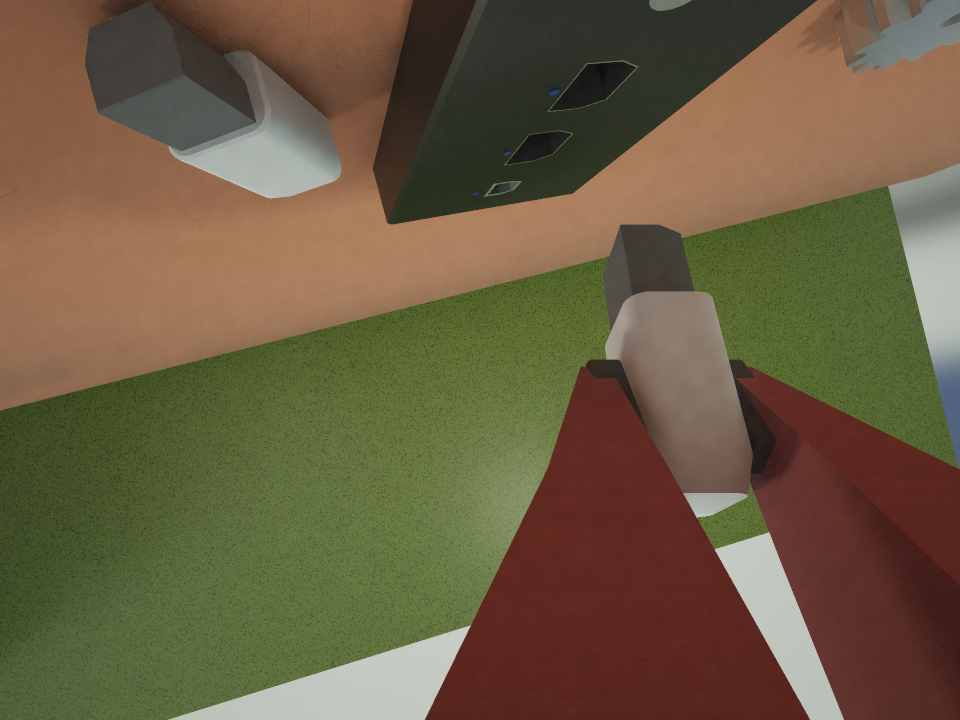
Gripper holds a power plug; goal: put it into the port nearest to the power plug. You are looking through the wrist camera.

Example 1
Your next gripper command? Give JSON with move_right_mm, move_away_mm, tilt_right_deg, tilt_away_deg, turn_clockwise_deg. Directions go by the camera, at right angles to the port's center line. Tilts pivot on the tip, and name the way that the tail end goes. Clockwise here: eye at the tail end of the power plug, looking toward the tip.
{"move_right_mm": -0.9, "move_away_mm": -3.2, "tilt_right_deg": 3, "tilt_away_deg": 32, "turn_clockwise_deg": 14}
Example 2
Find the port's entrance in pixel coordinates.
(593, 86)
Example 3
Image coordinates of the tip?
(640, 251)
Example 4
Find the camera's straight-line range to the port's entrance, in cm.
12.1 cm
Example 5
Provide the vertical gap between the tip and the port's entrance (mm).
34.7 mm
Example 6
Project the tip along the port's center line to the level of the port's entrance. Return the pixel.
(599, 91)
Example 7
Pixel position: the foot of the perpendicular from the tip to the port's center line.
(636, 250)
